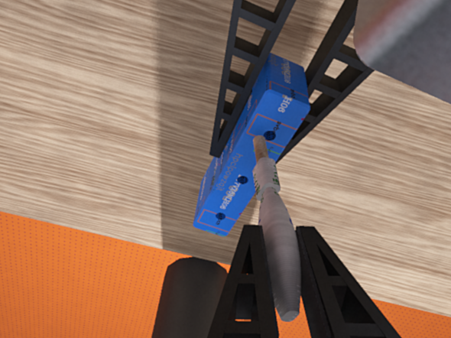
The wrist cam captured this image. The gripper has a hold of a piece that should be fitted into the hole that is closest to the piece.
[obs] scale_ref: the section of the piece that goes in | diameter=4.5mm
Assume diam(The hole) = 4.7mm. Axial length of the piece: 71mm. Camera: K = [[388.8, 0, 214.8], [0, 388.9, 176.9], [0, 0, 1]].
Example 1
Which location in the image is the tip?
[259, 139]

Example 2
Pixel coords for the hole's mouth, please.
[269, 135]

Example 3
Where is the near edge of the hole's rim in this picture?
[269, 130]

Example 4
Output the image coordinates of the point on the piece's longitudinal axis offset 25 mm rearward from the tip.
[267, 185]

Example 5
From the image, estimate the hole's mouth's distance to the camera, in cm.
15.0 cm

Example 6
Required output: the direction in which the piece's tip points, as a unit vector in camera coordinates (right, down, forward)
[-0.02, -0.67, 0.74]

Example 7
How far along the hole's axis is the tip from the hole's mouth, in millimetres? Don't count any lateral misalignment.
3.2 mm

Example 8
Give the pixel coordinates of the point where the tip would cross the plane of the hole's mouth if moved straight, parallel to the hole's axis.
[259, 135]

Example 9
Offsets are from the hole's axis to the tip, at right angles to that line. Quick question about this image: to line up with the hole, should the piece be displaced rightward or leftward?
It should be displaced rightward.

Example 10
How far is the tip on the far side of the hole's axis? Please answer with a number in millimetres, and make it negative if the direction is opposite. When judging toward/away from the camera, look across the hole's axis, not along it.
-0.4

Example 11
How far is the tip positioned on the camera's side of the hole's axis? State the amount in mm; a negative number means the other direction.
+0.4

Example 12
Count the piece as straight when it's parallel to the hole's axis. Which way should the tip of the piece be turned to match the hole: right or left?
Right

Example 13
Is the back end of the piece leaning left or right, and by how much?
Right, 7°

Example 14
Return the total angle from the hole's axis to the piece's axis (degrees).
7°
